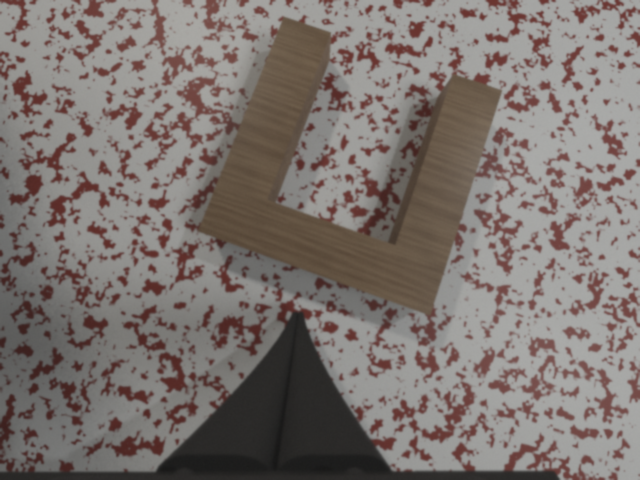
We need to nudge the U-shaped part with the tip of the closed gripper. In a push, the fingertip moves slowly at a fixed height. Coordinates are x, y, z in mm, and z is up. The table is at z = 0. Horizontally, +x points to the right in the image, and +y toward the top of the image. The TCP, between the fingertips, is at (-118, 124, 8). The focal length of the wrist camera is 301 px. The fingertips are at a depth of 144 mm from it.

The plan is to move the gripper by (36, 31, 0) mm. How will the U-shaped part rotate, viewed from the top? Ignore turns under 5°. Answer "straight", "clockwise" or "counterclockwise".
counterclockwise

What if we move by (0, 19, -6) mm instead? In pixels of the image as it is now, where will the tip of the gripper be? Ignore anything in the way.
(299, 279)

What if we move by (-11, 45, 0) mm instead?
(277, 225)
